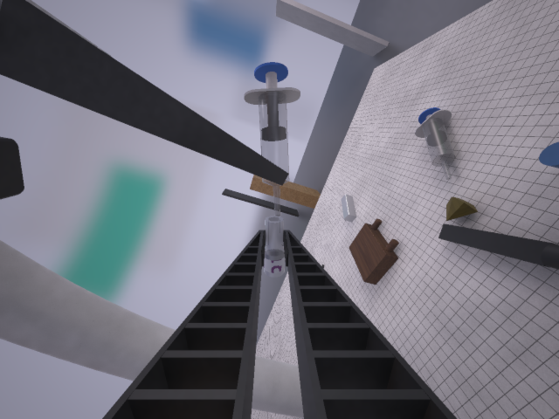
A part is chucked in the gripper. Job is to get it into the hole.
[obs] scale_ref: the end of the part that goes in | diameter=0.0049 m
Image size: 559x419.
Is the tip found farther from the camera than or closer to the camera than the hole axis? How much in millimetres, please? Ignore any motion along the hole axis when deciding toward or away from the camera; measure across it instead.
closer, 2.6 mm
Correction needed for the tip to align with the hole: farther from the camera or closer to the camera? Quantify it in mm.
farther, 2.6 mm
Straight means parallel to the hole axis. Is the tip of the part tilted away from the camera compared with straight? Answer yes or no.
no
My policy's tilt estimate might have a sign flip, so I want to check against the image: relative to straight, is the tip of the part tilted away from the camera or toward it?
The tip is tilted toward the camera.
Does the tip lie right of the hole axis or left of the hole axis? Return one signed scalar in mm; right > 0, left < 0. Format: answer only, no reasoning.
2.3
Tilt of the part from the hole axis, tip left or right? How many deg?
right, 3°
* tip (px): (277, 215)
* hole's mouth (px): (274, 219)
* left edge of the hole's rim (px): (268, 219)
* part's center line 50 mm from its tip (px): (274, 146)
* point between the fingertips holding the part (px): (280, 175)
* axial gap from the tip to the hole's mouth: 3.9 mm
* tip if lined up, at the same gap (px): (274, 214)
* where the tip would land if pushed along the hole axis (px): (277, 220)
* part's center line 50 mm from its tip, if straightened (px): (278, 144)
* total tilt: 13°
